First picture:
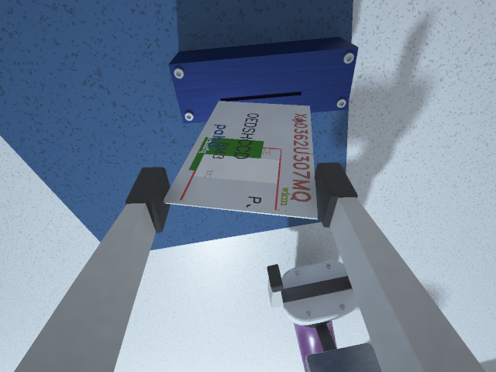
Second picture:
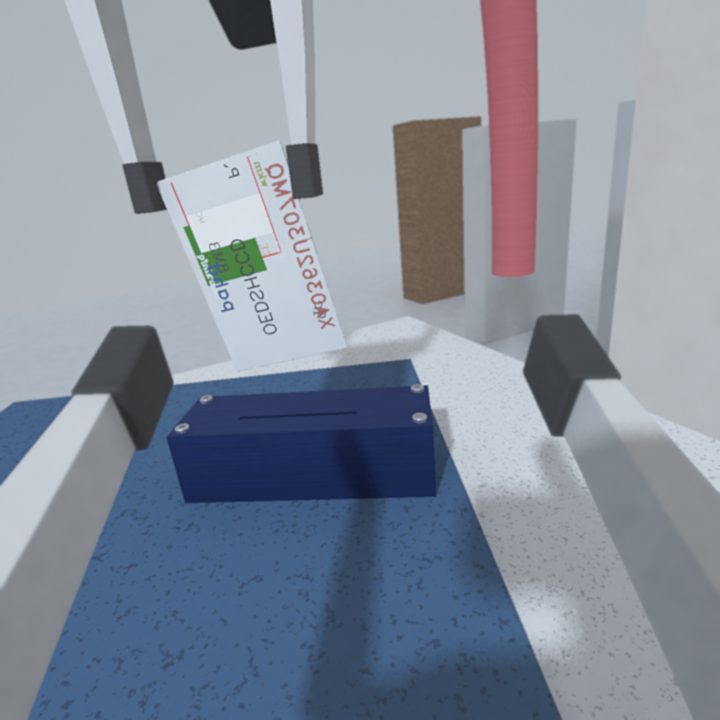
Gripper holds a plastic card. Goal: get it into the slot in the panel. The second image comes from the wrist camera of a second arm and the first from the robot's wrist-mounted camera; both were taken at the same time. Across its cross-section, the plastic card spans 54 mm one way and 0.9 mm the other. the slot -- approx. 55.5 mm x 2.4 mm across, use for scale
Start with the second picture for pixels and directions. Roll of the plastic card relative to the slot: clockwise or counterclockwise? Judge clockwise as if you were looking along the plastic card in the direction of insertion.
Clockwise
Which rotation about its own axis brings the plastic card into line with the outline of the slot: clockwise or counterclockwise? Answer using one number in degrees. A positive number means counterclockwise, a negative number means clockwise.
+4
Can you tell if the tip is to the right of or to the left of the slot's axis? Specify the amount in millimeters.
Right, 1.1 mm
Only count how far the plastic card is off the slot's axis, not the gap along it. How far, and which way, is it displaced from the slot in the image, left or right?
1.1 mm right
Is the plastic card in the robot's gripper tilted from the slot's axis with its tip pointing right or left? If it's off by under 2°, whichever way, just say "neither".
Right
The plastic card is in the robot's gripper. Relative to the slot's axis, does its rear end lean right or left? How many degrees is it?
Left, 11°
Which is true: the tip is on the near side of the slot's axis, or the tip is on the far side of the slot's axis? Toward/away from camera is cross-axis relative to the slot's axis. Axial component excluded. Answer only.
Far side
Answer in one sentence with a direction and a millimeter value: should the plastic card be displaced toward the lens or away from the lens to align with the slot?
It should be displaced 5.0 mm toward the lens.
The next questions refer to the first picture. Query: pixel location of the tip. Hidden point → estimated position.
(263, 103)
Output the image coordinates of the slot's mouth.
(260, 96)
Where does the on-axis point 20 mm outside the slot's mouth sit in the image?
(263, 108)
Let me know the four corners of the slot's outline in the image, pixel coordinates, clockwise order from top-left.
(220, 98), (301, 91), (301, 95), (220, 102)
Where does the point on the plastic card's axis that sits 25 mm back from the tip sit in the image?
(258, 124)
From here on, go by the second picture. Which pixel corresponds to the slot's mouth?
(297, 415)
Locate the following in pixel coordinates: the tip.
(290, 359)
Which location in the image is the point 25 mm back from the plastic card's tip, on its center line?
(271, 308)
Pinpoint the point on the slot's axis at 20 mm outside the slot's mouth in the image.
(290, 375)
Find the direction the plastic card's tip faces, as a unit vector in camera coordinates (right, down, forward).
[0.28, 0.88, 0.38]
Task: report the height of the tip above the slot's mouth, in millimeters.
25.6 mm
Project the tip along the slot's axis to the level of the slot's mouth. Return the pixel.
(298, 410)
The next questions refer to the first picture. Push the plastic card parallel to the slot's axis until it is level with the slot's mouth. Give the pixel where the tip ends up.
(260, 89)
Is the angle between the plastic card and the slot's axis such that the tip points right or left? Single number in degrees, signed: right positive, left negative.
+11
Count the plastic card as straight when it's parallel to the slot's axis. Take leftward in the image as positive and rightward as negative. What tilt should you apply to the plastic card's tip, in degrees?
11°
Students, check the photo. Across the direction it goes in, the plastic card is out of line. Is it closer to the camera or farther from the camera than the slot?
Closer
